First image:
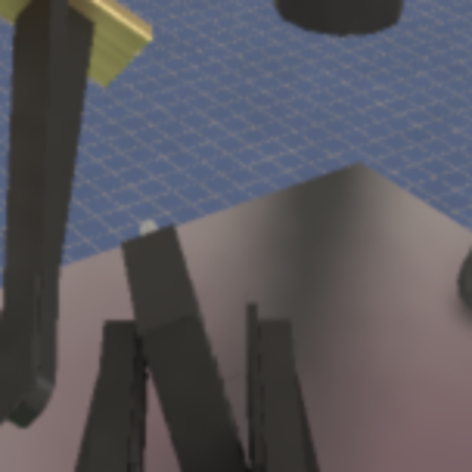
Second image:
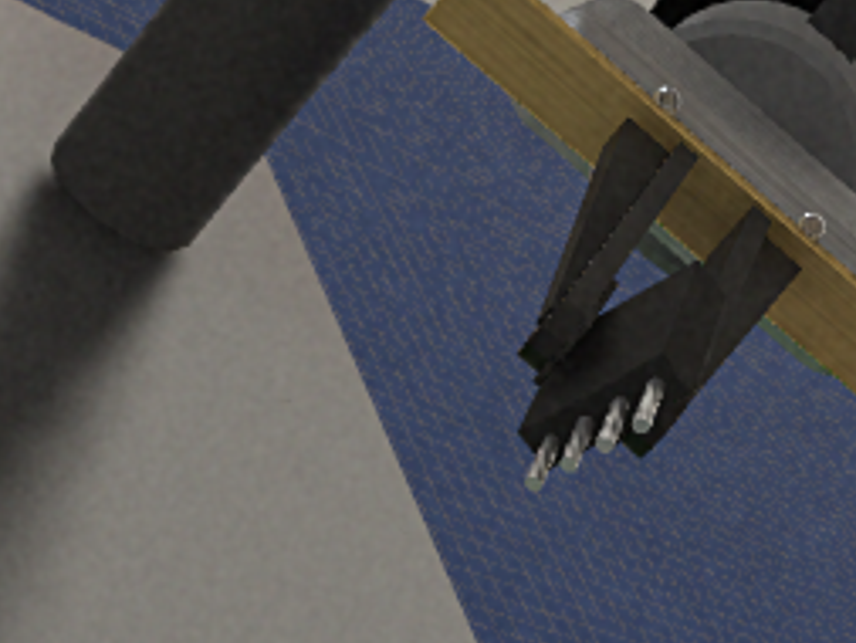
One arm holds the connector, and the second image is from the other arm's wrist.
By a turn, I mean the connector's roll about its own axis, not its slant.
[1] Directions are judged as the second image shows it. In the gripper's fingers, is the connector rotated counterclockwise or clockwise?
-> clockwise

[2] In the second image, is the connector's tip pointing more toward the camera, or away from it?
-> toward
